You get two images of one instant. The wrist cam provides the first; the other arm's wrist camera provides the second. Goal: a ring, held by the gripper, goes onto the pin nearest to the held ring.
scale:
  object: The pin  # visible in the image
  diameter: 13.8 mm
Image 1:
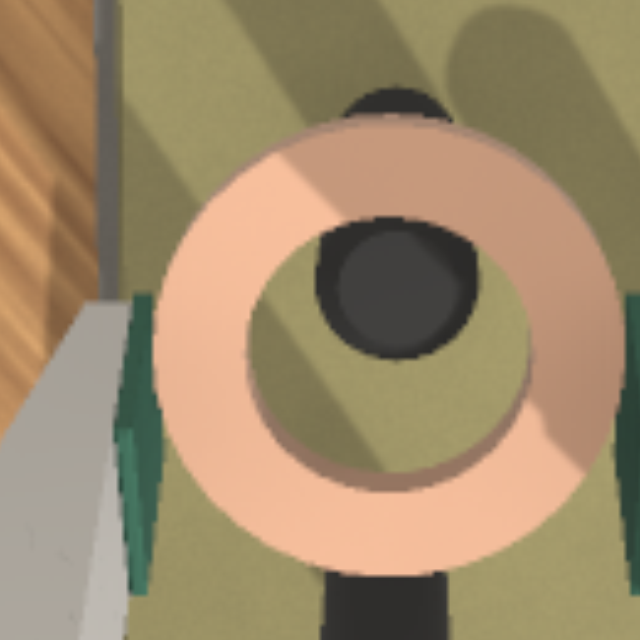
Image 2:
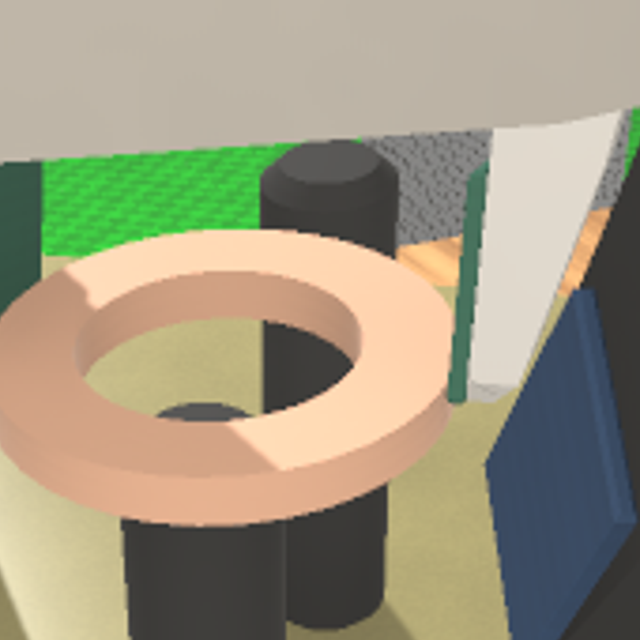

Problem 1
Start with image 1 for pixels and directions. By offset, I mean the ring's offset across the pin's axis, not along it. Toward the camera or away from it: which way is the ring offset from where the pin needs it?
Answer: Away
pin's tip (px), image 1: [397, 288]
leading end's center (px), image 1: [389, 340]
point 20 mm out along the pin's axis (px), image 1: [397, 361]
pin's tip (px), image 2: [199, 435]
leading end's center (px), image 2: [218, 390]
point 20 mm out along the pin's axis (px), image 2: [191, 213]
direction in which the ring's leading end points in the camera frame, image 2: [0.12, 0.77, 0.63]
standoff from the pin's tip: 1.8 mm
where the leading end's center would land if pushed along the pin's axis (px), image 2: [218, 409]
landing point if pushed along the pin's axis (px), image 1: [389, 333]
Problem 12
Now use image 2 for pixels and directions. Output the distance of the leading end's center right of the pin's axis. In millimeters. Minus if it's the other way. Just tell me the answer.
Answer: 1.6
